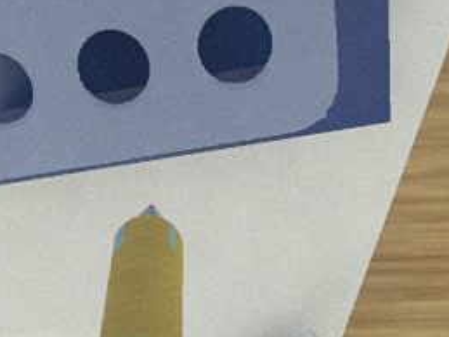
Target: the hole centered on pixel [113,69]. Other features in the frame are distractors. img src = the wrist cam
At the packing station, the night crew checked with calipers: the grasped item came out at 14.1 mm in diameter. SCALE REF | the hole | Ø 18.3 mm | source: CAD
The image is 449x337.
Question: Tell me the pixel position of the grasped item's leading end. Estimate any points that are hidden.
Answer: [151, 207]

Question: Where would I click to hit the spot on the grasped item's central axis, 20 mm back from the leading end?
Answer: [148, 252]

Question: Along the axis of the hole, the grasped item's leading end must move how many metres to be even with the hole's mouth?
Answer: 0.0414 m

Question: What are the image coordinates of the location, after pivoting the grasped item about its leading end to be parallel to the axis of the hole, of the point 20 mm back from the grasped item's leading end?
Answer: [144, 254]

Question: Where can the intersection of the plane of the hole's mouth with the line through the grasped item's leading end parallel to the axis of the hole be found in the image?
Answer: [162, 132]

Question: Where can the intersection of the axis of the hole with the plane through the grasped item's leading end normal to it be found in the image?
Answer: [92, 136]

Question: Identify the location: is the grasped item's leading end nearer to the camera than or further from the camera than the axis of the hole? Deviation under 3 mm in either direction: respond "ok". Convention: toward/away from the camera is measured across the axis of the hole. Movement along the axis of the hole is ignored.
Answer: Further

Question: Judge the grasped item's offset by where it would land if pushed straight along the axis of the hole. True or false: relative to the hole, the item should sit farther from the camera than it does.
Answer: False

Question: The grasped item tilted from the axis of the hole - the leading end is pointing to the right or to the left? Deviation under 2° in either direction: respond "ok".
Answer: ok

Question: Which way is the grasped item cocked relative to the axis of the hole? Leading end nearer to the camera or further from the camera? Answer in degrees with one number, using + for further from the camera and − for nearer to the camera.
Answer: 2

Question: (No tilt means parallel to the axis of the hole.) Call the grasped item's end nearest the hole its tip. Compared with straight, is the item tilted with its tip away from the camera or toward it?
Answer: It's tilted with its tip away from the camera.

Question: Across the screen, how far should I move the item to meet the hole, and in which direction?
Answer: 15.5 mm to the left

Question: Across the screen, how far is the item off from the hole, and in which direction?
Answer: 15.5 mm to the right
